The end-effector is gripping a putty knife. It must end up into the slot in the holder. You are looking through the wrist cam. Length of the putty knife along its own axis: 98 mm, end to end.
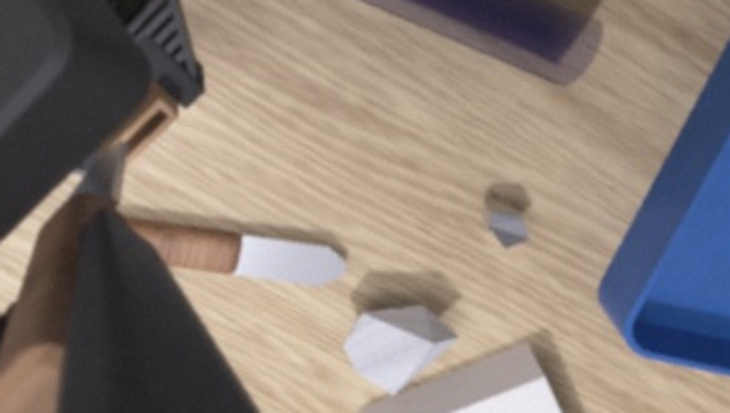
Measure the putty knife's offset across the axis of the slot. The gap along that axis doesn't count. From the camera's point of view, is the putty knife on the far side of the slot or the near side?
The near side
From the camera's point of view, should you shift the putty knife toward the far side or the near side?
The far side
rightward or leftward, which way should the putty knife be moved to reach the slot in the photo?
rightward
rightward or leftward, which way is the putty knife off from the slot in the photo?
leftward
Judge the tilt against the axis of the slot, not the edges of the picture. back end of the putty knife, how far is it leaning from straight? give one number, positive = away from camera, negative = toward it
-2.8°
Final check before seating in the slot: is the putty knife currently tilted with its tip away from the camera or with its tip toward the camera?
It is tilted with its tip 2.8° away from the camera.
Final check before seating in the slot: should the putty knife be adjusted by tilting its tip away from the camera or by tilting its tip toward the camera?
It should be adjusted by tilting its tip 2.8° toward the camera.
